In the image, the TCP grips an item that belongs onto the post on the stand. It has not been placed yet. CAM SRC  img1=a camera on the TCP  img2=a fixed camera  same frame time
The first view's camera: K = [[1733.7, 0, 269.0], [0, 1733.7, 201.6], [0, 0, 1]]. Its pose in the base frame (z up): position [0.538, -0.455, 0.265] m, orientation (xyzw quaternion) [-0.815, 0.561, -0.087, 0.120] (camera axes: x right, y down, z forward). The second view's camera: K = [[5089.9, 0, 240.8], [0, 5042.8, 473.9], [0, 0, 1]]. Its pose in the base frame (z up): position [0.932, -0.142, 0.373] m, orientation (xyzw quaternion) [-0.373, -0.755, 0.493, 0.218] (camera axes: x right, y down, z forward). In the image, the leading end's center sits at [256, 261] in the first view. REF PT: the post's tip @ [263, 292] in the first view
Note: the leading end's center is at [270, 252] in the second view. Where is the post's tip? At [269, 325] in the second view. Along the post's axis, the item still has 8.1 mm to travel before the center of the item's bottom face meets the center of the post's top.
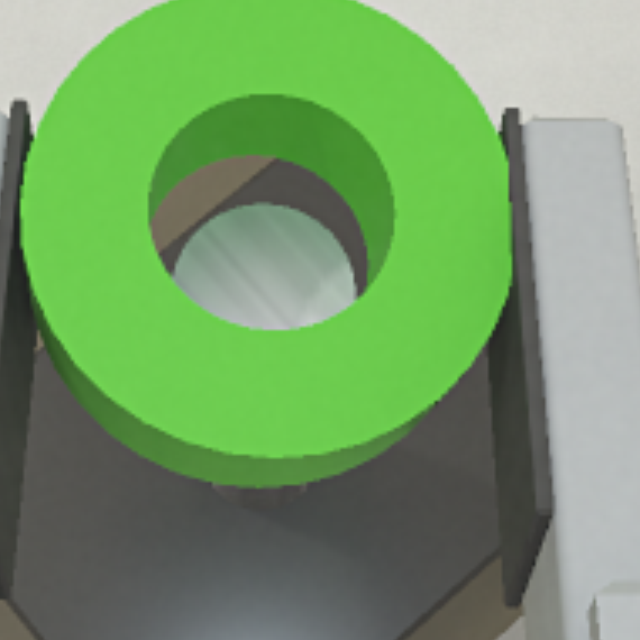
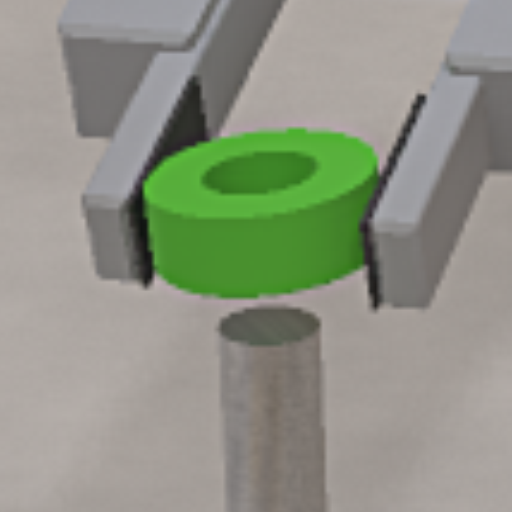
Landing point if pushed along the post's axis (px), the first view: [256, 298]
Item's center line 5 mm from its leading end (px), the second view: [264, 207]
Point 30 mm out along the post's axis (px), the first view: [266, 112]

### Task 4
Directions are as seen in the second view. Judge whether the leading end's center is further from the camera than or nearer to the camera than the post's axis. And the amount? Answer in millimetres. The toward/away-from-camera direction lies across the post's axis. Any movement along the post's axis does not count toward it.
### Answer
0.2 mm further
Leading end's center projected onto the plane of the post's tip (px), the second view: [273, 324]
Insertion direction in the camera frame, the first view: [-0.01, 0.29, 0.96]
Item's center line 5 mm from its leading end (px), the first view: [264, 233]
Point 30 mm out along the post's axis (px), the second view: [258, 52]

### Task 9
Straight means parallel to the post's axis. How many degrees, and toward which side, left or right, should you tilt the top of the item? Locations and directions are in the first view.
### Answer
5 degrees, left

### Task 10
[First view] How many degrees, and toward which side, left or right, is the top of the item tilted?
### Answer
5 degrees, right
